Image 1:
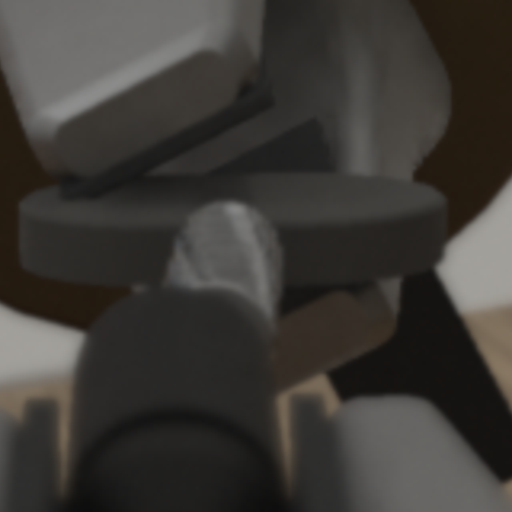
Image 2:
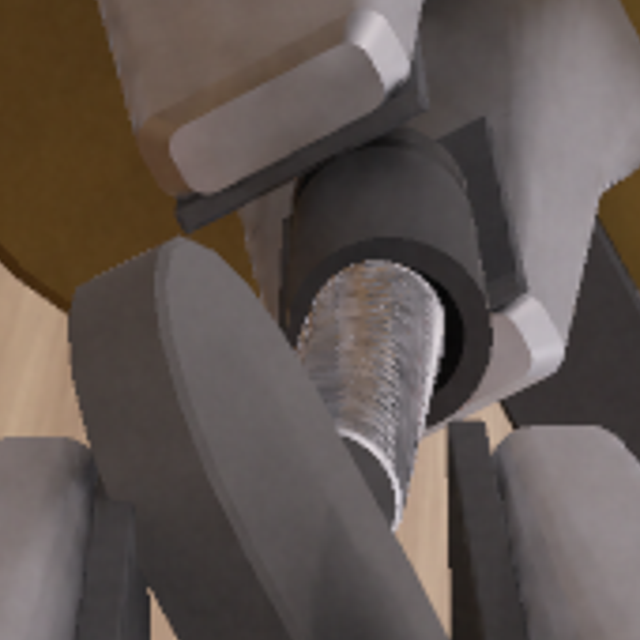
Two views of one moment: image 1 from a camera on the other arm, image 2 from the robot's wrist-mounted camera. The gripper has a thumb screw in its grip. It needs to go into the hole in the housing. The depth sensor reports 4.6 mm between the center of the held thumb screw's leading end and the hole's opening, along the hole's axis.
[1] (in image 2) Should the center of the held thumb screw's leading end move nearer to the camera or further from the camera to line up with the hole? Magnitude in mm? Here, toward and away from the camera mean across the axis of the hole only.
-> Further, 2.0 mm
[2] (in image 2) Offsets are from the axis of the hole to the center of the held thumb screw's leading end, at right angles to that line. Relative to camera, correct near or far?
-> Far
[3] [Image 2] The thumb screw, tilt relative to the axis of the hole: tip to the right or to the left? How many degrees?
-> Right, 6 degrees
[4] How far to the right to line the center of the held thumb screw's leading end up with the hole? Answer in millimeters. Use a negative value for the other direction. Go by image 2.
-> +0.4
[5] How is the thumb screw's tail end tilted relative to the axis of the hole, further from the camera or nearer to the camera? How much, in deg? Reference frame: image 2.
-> Nearer, 1 degree
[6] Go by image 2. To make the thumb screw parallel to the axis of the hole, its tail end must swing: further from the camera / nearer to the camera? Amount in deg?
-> Further, 1 degree
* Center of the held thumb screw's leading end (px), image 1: (214, 341)
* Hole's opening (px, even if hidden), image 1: (173, 381)
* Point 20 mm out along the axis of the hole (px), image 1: (170, 261)
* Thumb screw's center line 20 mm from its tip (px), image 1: (225, 262)
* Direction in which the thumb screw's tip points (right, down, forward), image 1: [-0.11, 0.11, -0.99]
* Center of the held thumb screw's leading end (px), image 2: (378, 324)
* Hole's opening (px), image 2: (389, 336)
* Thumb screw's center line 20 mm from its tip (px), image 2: (330, 477)
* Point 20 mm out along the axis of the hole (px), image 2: (399, 488)
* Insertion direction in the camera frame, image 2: [0.06, -0.17, 0.98]
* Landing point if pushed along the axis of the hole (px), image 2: (376, 294)
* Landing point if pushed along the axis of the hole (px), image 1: (216, 372)
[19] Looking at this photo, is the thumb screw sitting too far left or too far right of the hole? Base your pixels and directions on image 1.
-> It's sitting too far right.
